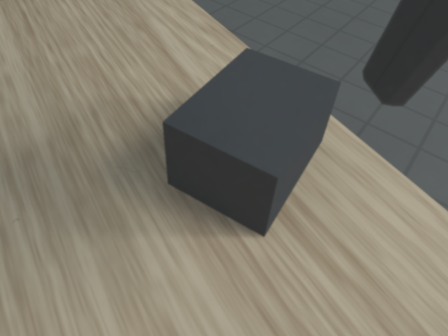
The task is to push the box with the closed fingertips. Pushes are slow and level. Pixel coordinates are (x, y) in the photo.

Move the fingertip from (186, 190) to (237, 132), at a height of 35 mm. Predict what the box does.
It slides along with almost no turn.
